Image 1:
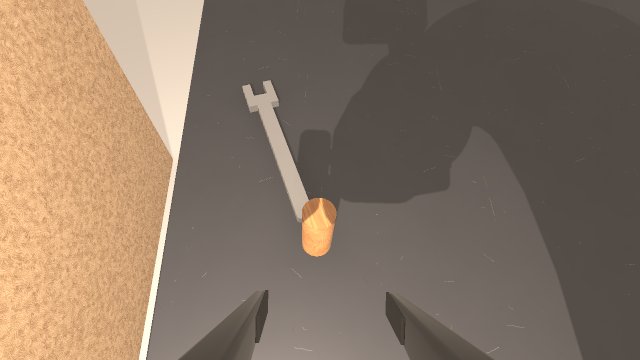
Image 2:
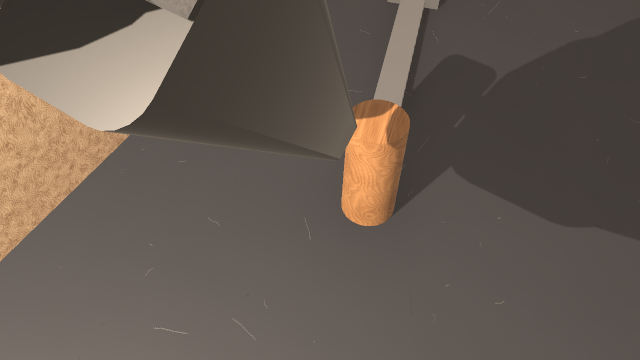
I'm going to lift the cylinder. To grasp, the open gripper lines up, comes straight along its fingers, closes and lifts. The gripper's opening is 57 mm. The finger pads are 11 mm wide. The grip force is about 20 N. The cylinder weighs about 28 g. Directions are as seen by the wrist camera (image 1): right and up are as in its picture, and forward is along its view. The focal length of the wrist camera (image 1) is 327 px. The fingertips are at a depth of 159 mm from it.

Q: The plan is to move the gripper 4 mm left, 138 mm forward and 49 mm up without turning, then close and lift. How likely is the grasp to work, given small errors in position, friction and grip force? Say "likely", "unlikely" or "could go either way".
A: unlikely

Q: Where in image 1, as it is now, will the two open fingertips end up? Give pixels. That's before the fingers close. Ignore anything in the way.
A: [287, 190] and [350, 192]
